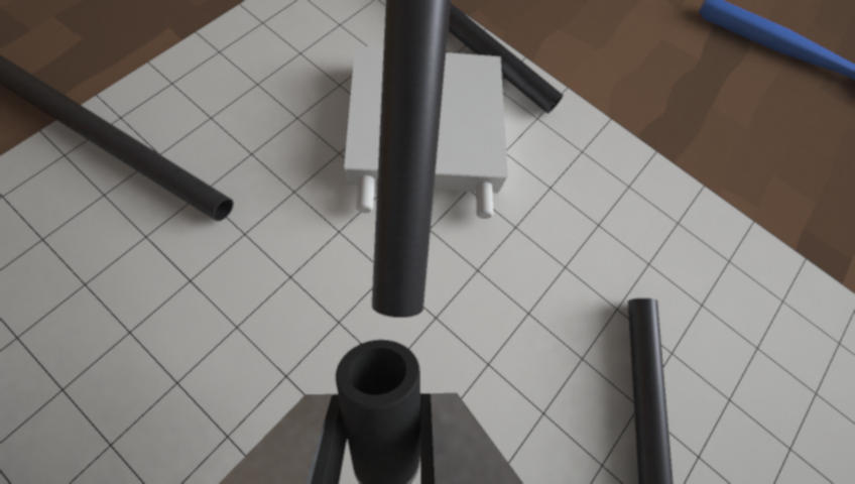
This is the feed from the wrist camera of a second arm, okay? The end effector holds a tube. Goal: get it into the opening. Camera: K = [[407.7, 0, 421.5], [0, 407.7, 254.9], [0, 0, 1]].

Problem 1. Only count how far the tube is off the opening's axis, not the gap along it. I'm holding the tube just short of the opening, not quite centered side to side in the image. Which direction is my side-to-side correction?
Leftward.

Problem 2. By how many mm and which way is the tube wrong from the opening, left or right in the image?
4.5 mm right

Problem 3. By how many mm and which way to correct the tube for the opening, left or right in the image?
4.5 mm left

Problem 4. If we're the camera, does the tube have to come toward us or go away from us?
toward us

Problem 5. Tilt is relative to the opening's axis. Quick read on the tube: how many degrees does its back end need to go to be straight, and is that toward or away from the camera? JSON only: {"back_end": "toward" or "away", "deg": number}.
{"back_end": "toward", "deg": 19}

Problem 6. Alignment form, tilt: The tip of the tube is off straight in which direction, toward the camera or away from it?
The tip is off straight by 19° toward the camera.

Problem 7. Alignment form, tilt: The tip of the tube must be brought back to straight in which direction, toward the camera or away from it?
The tip must be brought back 19° away from the camera.

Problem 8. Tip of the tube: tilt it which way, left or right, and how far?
7° to the right

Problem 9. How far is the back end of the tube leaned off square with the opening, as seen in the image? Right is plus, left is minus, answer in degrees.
7°
